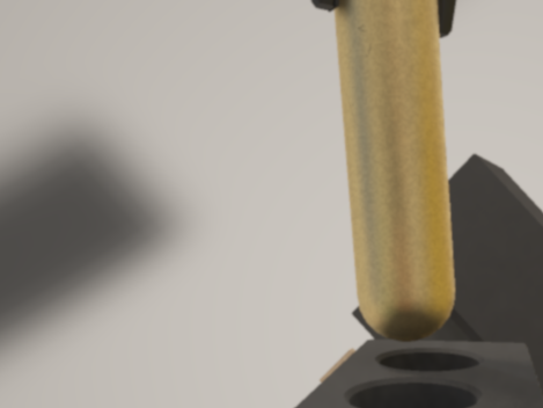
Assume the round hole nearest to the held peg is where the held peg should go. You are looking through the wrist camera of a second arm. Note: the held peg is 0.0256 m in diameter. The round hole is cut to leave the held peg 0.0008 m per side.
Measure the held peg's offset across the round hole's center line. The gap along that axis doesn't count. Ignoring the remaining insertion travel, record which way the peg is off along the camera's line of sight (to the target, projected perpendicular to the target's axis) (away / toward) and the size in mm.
Toward, 2.6 mm

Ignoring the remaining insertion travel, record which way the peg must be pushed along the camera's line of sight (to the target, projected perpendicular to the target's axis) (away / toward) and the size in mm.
Away, 2.6 mm

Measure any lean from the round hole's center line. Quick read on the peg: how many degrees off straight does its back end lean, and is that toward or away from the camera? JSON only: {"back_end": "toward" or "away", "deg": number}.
{"back_end": "away", "deg": 3}

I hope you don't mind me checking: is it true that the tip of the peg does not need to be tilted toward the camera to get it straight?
Yes

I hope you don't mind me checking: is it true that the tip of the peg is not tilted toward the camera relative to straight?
No

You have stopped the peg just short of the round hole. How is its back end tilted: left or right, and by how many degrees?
Left, 4°

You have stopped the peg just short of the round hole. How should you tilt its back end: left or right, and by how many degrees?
Right, 4°

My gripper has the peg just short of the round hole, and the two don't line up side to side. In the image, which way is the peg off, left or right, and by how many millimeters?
Left, 5.4 mm

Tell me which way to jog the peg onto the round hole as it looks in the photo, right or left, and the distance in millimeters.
Right, 5.4 millimeters

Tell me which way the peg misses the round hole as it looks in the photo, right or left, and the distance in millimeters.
Left, 5.4 millimeters
